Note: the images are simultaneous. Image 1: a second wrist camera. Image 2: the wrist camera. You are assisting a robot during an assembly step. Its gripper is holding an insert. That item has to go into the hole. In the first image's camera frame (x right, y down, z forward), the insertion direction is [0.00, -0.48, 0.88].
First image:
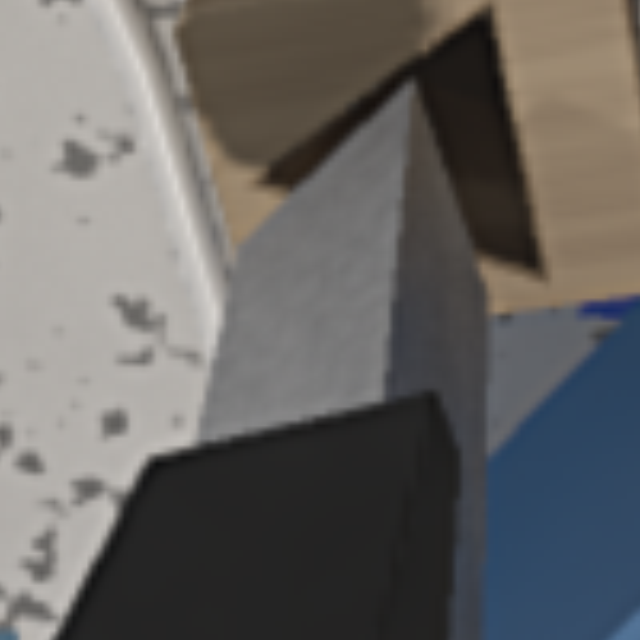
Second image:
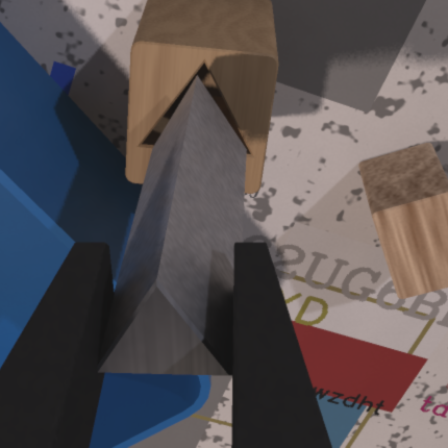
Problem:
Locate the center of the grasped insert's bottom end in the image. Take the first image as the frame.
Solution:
(380, 206)
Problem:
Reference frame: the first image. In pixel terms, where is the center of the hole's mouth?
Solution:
(429, 158)
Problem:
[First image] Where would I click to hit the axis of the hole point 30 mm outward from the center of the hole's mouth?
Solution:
(405, 363)
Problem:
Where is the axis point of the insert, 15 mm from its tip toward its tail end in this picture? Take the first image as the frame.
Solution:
(368, 312)
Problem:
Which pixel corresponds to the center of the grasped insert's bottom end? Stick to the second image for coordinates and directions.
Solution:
(198, 124)
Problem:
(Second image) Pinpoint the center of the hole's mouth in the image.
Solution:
(198, 122)
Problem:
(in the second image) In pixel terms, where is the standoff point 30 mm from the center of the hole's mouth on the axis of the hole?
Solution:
(190, 198)
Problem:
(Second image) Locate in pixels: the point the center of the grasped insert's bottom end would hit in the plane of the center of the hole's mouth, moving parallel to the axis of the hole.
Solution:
(200, 108)
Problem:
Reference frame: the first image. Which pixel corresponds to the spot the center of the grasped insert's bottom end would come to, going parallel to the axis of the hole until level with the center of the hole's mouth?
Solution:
(387, 163)
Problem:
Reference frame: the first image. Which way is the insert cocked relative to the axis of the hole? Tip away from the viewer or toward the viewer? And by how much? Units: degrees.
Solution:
1° toward
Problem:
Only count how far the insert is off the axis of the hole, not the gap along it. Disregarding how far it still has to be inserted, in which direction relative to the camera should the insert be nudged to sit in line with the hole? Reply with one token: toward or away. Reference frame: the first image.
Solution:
toward
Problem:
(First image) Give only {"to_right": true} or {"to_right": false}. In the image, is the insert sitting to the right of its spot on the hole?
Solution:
{"to_right": false}
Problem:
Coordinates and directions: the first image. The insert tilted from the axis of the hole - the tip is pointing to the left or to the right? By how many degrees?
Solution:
1° left
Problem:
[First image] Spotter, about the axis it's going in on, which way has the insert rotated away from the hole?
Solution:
Counterclockwise
